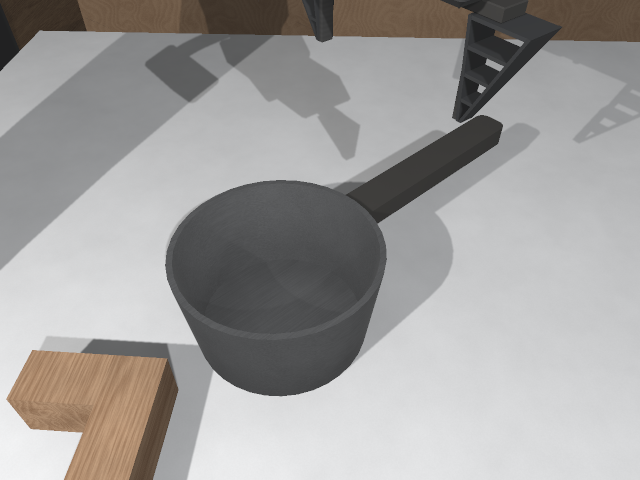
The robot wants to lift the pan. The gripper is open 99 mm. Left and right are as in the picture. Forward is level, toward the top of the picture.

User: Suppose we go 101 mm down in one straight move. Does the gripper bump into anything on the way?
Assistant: No.
